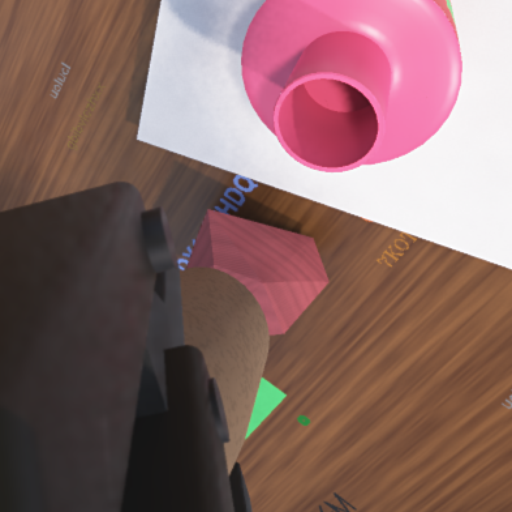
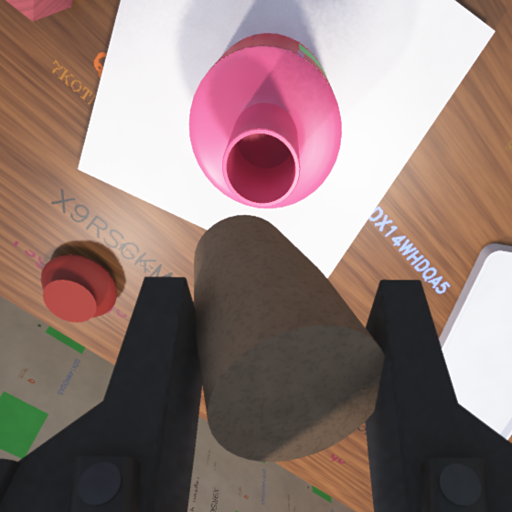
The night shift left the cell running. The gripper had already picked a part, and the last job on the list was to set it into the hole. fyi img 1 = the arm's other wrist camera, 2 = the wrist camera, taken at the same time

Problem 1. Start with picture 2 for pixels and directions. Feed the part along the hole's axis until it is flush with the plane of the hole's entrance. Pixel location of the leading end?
(260, 145)
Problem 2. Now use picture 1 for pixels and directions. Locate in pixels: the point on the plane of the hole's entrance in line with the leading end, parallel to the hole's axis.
(294, 128)
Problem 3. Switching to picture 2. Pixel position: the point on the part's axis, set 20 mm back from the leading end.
(263, 311)
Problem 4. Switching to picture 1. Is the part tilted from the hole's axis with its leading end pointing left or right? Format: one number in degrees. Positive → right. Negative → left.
8
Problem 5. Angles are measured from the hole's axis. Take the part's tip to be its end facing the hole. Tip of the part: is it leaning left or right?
Right.
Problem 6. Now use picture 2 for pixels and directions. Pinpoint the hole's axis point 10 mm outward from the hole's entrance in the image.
(259, 179)
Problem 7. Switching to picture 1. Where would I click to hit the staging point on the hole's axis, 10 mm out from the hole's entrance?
(322, 138)
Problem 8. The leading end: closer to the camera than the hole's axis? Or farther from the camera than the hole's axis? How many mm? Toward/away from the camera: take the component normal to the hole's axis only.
4.8 mm farther
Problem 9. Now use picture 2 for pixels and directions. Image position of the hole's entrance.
(261, 169)
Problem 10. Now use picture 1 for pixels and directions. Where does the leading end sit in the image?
(208, 327)
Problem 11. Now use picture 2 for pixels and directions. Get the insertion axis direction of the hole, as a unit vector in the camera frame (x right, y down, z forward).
[-0.01, -0.61, 0.79]
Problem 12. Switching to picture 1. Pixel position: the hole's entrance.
(326, 124)
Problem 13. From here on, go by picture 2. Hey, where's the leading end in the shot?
(241, 258)
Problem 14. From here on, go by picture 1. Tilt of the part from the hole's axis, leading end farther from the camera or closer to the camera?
farther
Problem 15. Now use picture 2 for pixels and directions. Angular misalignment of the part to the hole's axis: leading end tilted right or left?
left
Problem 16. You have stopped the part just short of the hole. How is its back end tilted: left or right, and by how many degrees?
Right, 16°
